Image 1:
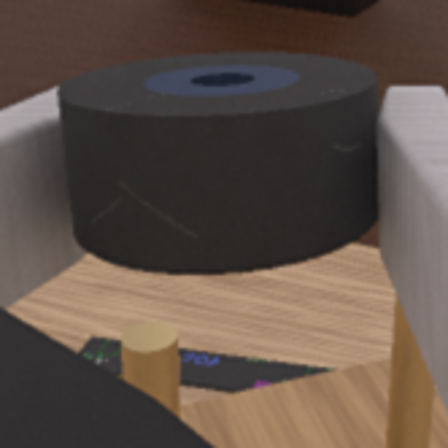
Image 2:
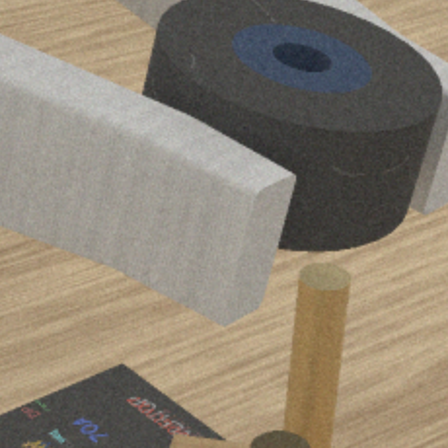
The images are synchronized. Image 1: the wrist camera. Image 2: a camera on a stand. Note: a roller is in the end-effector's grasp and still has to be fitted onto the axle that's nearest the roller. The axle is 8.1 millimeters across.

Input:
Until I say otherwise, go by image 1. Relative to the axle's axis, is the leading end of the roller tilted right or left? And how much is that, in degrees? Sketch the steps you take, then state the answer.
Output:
Leading end at (232, 219)
10 mm back along its center line: (227, 150)
If it were straight, that would be at (231, 153)
The difference has a component of 3.6 px left
At about 7.63 px/mm, that's 3.6 / 7.63 = 0.5 mm
Its back end leans asin(0.5 / 10) = 3° that way, so its leading end points right
=> right, 3 deg

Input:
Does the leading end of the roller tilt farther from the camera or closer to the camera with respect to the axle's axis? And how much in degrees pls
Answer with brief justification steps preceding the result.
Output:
If it were straight, the roller would be seen about 63° from end-on
It's seen about 71° from end-on
Its back end leans 71 - 63 = 8° farther from the camera, so its leading end points closer to the camera
=> closer, 8 deg

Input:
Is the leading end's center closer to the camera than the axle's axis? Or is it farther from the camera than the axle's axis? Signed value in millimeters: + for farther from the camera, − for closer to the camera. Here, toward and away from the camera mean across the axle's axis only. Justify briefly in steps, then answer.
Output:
Image 1: leading end at (232, 219), axle at (149, 336)
Image 2: leading end at (270, 176), axle at (325, 276)
Let g be the gap along the axis, d the offset away from image 1's camera, and s the offset to the right in image 1
s ≈ 11.8 mm
In image 1 it looks 14.7 mm out along the axis: 0.84 g + 0.54 d - 0.02 s = 14.7
In image 2 it looks -9.4 mm across the axis (right is positive): 0.96 d - 0.3 s = -9.4
Solving: g = 21.7 mm, d = -6.1 mm
=> -6.1
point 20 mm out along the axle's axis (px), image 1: (143, 215)
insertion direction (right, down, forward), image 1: [-0.08, 0.92, 0.39]
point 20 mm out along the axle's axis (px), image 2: (337, 163)
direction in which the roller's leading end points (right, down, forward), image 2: [-0.29, 0.86, 0.42]
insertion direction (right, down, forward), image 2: [-0.14, 0.89, 0.44]
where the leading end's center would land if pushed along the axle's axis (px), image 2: (258, 303)
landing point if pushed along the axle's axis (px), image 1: (233, 353)

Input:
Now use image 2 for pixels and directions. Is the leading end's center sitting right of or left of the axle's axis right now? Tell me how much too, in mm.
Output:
left, 9.6 mm

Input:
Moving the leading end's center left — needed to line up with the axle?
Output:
no
